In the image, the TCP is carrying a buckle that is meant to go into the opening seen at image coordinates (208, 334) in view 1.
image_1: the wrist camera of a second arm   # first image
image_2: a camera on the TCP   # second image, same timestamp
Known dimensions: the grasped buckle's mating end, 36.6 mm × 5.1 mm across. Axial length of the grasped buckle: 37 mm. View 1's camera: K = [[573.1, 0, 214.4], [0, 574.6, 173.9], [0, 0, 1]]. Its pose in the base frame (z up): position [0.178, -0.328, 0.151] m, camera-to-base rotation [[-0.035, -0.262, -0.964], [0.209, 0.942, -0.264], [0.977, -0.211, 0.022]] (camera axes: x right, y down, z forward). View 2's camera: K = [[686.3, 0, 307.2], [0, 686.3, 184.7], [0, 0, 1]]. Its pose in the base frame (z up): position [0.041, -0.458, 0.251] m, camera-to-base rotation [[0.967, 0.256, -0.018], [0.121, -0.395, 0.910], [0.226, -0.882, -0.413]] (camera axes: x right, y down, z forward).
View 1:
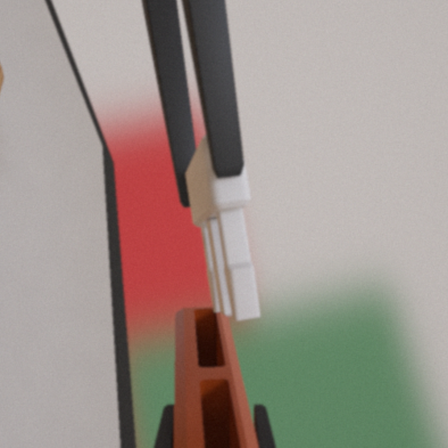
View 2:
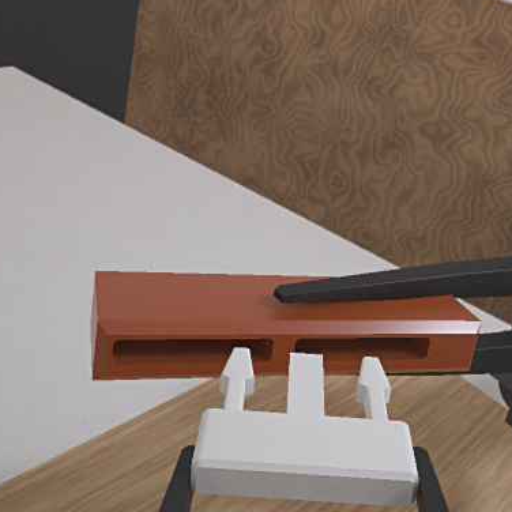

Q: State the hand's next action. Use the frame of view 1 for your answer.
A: Swing the buckle's tail end 8° right and 16° to the near side, pivoting on its leading end. Roll it 5° clockwise, as seen from its tail end. Move the buckle 6 mm left and 22 mm to the far side. Then guide it straight in.

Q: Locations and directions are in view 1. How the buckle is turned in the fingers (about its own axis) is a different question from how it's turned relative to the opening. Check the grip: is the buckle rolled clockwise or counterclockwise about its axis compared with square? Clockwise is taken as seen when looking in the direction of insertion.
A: Clockwise
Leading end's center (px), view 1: [234, 313]
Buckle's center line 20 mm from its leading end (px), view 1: [219, 223]
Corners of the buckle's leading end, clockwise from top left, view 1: [213, 311], [233, 308], [260, 316], [235, 321]
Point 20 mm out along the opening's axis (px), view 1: [206, 259]
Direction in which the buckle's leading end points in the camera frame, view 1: [0.16, 0.98, -0.16]
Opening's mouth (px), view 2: [195, 351]
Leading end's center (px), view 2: [305, 361]
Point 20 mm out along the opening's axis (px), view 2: [210, 399]
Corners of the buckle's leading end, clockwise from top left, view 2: [233, 347], [378, 357], [376, 376], [232, 365]
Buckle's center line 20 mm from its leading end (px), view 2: [305, 422]
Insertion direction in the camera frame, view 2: [-0.30, -0.29, 0.91]
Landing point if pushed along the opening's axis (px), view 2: [288, 332]
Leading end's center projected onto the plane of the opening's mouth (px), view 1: [234, 373]

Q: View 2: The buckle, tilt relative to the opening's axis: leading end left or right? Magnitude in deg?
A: Right, 18°

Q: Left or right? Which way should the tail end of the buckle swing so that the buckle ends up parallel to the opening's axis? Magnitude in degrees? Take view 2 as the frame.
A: Right, 18°
